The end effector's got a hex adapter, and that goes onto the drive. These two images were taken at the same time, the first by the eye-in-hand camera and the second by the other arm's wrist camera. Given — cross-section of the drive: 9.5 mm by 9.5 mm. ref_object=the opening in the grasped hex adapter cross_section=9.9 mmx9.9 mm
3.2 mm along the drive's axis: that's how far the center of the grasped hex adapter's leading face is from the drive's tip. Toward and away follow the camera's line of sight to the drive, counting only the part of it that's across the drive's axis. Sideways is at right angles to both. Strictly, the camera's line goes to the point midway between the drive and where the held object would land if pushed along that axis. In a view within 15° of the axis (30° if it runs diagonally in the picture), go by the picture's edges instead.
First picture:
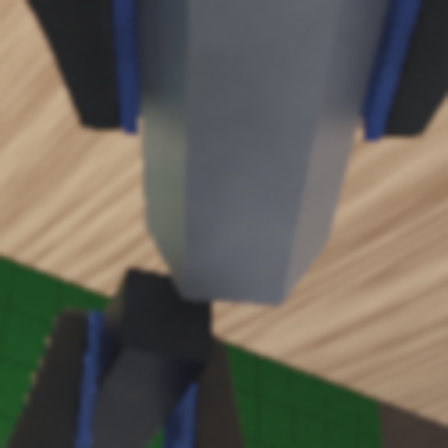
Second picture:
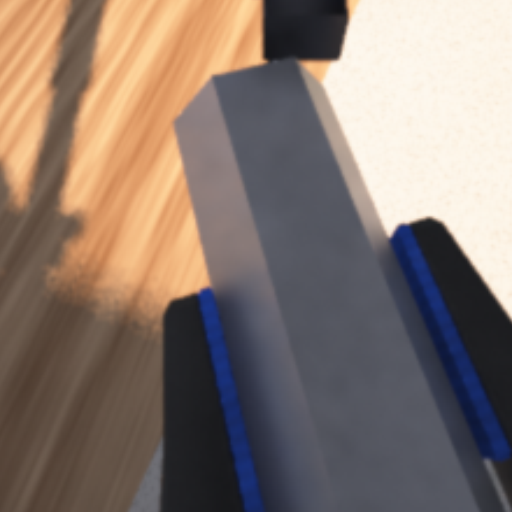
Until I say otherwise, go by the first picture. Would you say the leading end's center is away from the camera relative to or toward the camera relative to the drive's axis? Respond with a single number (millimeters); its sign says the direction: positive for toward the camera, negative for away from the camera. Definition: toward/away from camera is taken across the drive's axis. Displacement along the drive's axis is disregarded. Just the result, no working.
-10.8
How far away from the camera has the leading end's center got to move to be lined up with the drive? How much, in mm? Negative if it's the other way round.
-10.8
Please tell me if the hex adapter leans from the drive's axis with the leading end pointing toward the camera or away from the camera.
Away
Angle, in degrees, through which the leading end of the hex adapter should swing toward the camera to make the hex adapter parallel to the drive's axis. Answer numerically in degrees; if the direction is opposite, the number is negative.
8
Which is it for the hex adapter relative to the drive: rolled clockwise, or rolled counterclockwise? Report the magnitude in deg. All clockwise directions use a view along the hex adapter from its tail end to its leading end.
Counterclockwise, 26 deg
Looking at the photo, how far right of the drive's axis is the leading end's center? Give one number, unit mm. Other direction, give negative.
1.7
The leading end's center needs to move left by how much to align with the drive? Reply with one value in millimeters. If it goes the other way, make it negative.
1.7
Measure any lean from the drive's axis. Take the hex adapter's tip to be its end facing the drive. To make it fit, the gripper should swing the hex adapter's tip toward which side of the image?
Left
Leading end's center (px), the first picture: (235, 235)
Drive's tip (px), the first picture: (168, 313)
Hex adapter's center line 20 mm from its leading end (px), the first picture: (248, 105)
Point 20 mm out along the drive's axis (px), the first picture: (237, 197)
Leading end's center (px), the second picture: (250, 101)
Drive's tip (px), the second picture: (303, 39)
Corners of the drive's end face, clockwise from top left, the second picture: (262, 15), (350, 15), (340, 61), (261, 61)
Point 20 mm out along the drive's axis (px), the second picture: (313, 218)
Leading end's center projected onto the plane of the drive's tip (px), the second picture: (250, 78)
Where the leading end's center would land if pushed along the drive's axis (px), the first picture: (225, 251)
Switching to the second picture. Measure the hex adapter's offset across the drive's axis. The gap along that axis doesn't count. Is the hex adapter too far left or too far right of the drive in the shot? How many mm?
Left, 6.5 mm
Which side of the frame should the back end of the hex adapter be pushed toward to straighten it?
Left
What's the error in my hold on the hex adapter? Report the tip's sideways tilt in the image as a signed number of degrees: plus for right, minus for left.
-17°
